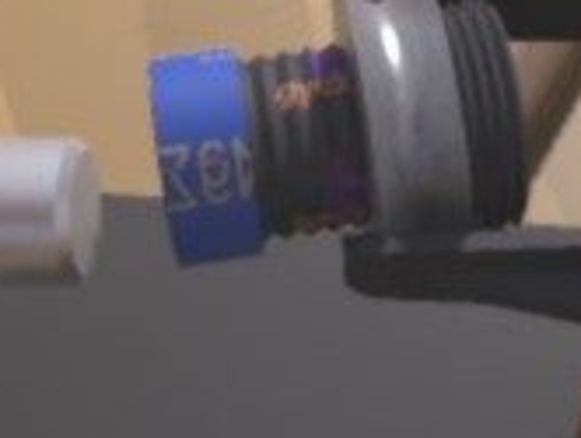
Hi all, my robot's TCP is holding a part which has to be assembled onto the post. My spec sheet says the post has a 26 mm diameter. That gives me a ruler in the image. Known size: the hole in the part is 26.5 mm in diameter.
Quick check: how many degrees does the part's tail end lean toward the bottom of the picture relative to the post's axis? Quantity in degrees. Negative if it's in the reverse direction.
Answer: -9
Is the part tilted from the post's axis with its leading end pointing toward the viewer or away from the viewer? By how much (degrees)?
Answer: Toward, 7°
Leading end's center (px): [164, 163]
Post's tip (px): [85, 212]
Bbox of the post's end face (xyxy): [69, 149, 100, 276]
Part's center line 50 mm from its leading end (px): [441, 120]
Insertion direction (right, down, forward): [-0.99, 0.01, 0.13]
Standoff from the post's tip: 12.4 mm
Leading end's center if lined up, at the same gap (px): [155, 212]
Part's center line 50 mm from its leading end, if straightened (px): [447, 162]
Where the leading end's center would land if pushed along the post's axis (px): [96, 163]
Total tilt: 11°
